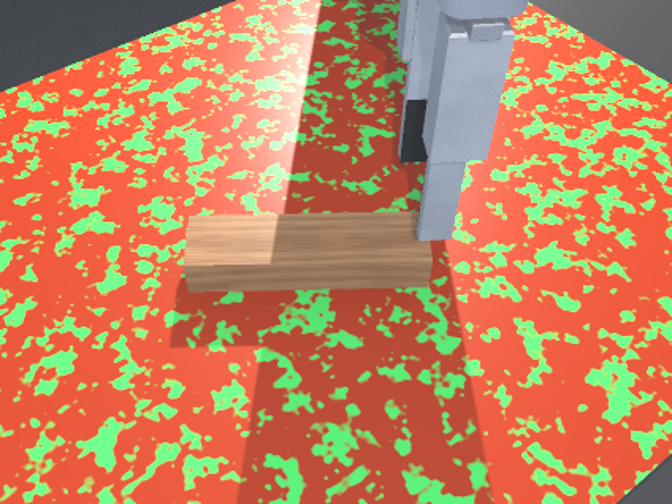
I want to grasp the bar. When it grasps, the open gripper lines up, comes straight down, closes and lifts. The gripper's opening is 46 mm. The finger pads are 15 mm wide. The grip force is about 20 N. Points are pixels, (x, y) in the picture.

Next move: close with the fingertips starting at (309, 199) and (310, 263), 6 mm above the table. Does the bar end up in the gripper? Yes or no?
No
